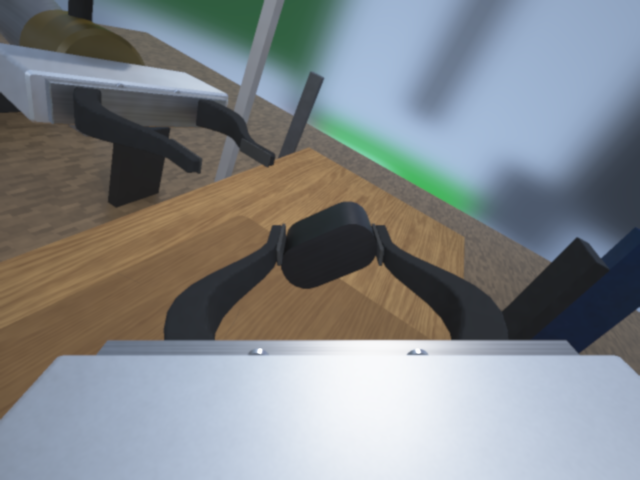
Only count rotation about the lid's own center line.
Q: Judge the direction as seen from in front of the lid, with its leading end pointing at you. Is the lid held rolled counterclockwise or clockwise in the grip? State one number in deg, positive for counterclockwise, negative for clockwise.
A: -26
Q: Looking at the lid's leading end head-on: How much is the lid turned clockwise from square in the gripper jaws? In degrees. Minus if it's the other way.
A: +26
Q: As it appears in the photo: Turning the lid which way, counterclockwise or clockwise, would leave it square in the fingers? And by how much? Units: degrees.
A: clockwise, 26°
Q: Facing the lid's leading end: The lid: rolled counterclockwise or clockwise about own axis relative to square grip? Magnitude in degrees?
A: clockwise, 26°
